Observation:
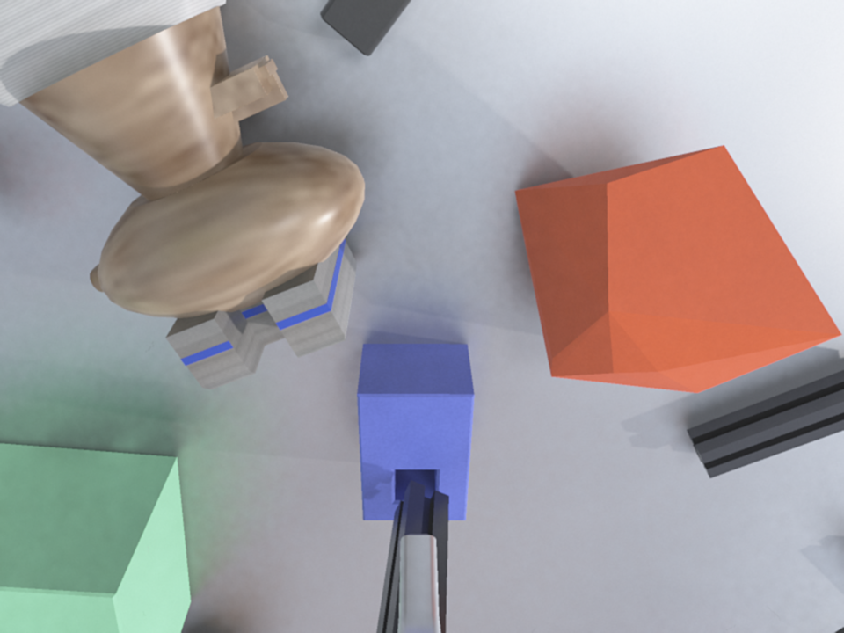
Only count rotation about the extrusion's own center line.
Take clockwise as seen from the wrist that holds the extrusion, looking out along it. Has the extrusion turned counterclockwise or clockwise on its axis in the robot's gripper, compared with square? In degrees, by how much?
clockwise, 23°
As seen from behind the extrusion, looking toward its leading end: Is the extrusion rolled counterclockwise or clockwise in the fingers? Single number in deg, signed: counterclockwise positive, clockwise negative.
-23
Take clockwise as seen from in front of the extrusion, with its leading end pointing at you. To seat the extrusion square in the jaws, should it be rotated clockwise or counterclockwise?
clockwise
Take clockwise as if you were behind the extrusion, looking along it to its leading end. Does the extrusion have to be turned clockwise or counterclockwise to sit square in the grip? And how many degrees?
counterclockwise, 23°
